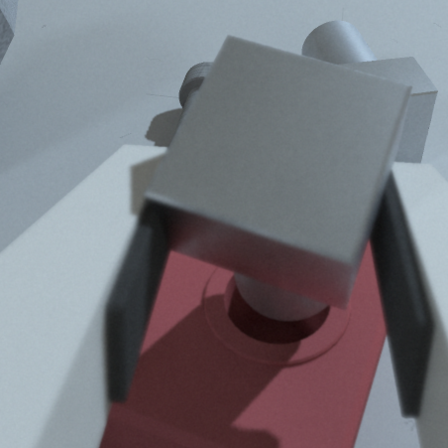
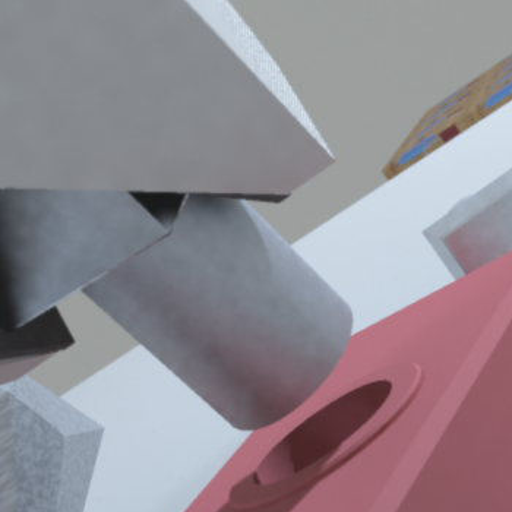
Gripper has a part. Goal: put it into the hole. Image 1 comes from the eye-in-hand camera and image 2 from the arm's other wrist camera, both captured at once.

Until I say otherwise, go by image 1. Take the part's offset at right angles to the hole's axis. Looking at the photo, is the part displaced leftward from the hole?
No
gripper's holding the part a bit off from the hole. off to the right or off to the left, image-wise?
to the right
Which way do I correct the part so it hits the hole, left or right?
left
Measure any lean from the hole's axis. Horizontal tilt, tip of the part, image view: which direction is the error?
Right
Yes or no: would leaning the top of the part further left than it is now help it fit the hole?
no
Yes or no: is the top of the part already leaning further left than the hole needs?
yes
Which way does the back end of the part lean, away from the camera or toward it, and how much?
Toward the camera, 19 degrees.
